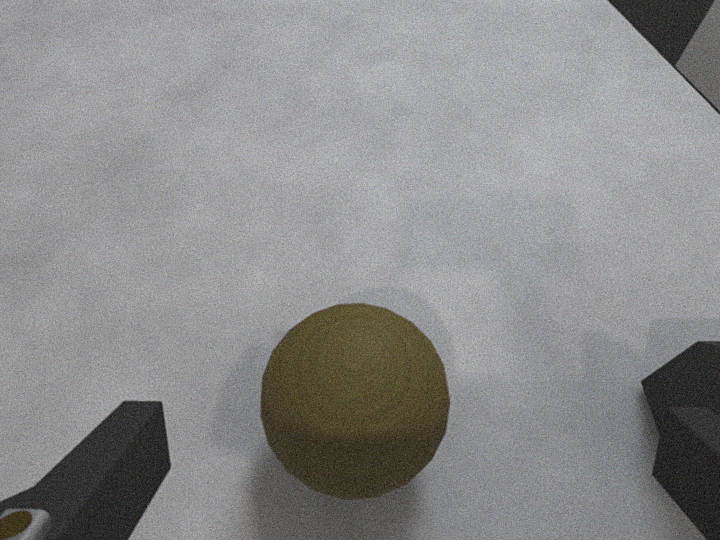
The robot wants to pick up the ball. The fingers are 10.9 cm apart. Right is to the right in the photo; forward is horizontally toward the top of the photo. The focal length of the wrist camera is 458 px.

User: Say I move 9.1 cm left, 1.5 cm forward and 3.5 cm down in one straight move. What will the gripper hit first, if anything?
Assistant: The ball

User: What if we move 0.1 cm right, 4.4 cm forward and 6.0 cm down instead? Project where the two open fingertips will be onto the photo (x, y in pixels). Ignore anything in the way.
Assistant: (251, 358) and (534, 361)
